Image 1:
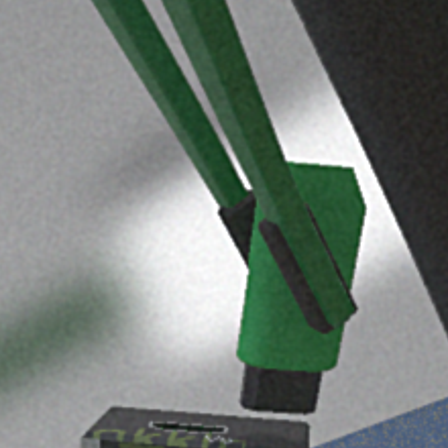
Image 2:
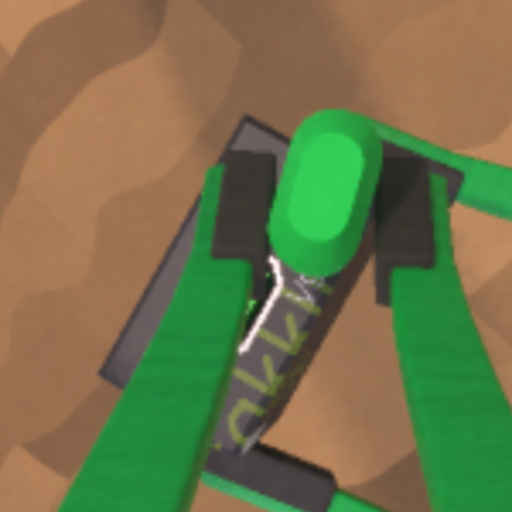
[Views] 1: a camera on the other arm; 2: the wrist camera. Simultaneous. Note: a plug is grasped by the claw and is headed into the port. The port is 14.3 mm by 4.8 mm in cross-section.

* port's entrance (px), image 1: (187, 428)
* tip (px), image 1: (277, 409)
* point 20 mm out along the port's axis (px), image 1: (193, 325)
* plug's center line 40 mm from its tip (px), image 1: (315, 180)
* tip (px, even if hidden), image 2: (324, 211)
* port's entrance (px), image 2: (245, 307)
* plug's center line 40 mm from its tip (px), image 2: (325, 188)
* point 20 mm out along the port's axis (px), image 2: (223, 311)
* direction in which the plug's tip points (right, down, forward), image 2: [0.08, 0.12, 0.99]
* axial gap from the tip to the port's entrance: 0.6 cm
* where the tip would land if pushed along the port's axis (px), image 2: (328, 212)
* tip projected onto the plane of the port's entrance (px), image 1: (274, 440)
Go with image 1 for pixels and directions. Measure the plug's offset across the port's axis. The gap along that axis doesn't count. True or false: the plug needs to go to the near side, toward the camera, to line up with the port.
False
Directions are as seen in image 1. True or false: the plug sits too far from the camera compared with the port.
False
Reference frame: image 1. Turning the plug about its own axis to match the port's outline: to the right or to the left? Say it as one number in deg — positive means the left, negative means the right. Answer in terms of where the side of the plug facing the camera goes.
+14
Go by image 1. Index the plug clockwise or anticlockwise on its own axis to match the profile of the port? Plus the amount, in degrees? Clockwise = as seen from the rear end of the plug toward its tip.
clockwise, 14°
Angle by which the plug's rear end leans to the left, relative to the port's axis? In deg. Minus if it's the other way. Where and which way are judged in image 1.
-3
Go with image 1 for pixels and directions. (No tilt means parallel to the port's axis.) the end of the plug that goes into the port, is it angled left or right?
left
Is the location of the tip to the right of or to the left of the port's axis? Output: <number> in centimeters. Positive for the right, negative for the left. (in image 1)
+1.7
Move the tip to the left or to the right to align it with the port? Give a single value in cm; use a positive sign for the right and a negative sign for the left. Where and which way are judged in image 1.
-1.7
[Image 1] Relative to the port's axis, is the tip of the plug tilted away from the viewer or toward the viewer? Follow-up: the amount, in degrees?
away, 4°
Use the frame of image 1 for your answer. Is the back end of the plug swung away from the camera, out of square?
No
